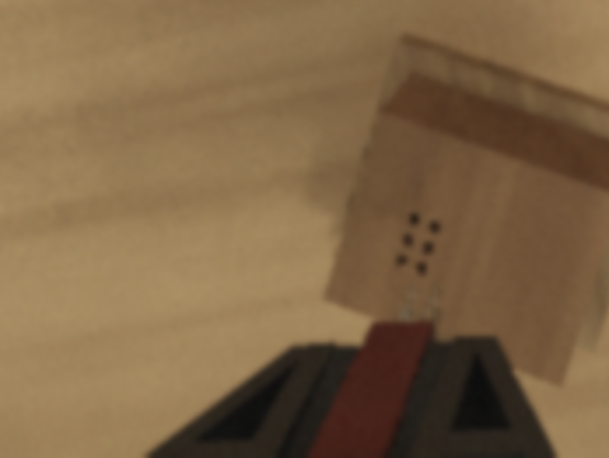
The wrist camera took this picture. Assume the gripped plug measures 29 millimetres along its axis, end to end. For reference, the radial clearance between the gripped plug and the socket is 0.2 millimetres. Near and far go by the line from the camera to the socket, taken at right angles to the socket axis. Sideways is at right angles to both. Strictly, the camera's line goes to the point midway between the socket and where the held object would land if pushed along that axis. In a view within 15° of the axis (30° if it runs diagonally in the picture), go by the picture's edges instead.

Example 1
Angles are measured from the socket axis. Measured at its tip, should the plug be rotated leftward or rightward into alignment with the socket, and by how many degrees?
Rightward, 3°
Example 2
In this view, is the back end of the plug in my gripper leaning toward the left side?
No
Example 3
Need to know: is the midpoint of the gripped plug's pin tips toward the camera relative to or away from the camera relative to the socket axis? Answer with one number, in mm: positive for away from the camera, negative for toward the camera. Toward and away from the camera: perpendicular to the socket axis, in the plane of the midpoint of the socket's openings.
-4.6
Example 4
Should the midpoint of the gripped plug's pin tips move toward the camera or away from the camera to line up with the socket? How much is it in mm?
Away, 4.6 mm
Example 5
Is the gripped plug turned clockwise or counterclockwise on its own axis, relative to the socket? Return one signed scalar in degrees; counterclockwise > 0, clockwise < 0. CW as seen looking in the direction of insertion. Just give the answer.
20
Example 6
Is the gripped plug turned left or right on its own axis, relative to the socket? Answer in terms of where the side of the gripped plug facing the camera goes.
Left
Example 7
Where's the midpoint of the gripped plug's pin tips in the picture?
(426, 312)
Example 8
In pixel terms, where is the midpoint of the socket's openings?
(416, 244)
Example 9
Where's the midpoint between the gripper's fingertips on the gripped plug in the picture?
(397, 382)
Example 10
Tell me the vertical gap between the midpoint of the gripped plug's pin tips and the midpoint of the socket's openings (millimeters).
15.6 mm
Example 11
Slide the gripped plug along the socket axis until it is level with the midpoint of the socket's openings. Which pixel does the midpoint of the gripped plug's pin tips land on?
(467, 229)
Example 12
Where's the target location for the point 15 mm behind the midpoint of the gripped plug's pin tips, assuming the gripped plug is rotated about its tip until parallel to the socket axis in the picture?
(374, 418)
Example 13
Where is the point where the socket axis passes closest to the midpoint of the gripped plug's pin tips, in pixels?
(369, 329)
